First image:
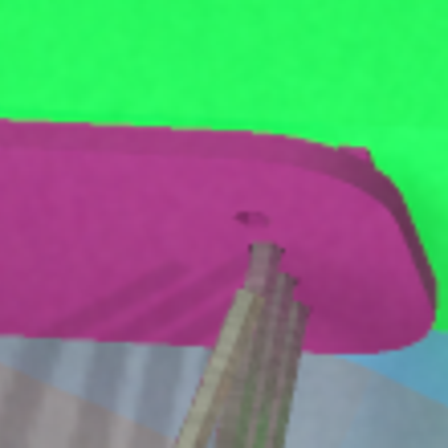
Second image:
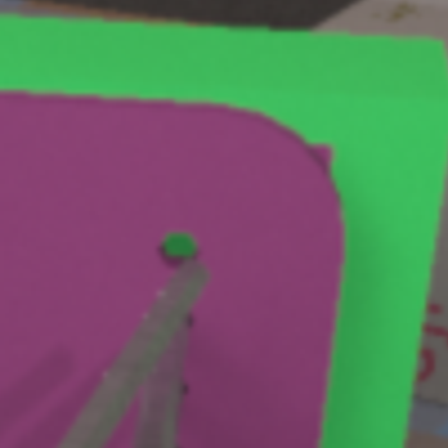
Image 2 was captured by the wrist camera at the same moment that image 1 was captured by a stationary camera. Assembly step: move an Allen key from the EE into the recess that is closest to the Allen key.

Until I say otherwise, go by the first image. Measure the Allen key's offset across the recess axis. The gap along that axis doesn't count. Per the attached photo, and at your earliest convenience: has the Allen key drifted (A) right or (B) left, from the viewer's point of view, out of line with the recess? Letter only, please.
A
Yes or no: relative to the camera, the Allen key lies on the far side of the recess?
No
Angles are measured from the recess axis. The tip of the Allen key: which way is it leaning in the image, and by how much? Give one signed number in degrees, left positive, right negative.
-11°
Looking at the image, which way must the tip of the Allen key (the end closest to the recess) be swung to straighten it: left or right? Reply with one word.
left
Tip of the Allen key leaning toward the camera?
Yes
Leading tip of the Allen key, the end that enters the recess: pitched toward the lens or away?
Toward the lens
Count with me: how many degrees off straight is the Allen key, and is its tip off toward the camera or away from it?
10 degrees, toward the camera.
